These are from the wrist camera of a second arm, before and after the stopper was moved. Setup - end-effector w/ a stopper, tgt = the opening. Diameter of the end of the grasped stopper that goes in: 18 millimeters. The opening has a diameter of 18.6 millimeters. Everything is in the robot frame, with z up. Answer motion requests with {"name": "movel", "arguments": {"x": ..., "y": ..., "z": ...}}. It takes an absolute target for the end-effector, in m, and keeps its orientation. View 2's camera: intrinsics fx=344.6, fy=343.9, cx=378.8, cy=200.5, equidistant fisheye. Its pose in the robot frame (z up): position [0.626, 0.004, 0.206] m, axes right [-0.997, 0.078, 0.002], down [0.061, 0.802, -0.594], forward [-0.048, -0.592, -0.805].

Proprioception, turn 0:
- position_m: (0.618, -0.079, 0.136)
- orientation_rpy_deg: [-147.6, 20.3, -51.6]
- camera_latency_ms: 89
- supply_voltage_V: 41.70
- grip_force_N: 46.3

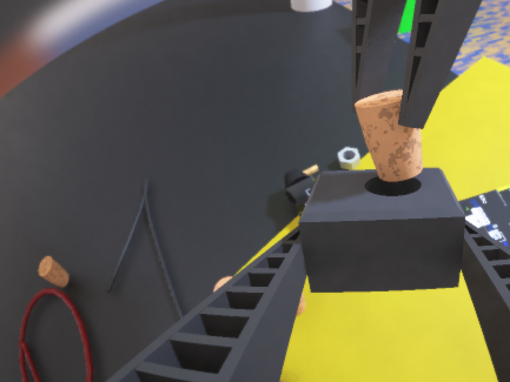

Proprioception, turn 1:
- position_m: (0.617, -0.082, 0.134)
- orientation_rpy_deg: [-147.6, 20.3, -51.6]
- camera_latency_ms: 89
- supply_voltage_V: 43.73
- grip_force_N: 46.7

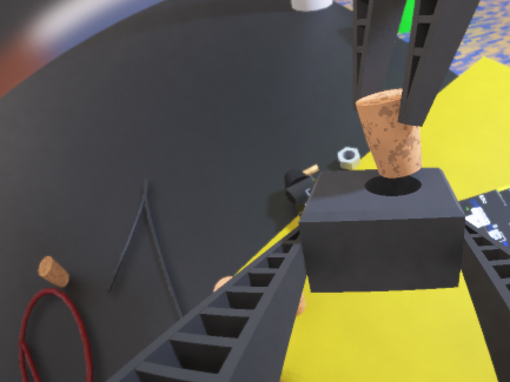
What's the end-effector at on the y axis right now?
-0.082 m
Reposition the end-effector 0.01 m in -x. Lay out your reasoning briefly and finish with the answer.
Now at (0.617, -0.082, 0.134)
Move by (-0.010, 0.000, 0.000)
x: 0.617 - 0.010 = 0.607
y: -0.082 + 0.000 = -0.082
z: 0.134 + 0.000 = 0.134
Answer: {"name": "movel", "arguments": {"x": 0.607, "y": -0.082, "z": 0.134}}
